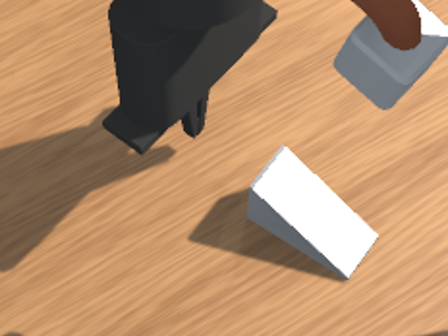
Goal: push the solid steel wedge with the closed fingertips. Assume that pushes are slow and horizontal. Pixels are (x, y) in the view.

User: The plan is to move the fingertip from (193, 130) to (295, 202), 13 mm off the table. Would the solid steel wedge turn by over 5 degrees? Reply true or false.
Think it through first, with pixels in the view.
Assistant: In the view, it goes mostly right.
The center of mass is at (300, 209).
The push's line passes through the center of mass.
Pushing right, through the center of mass, slides it with almost no turn.
Answer: false
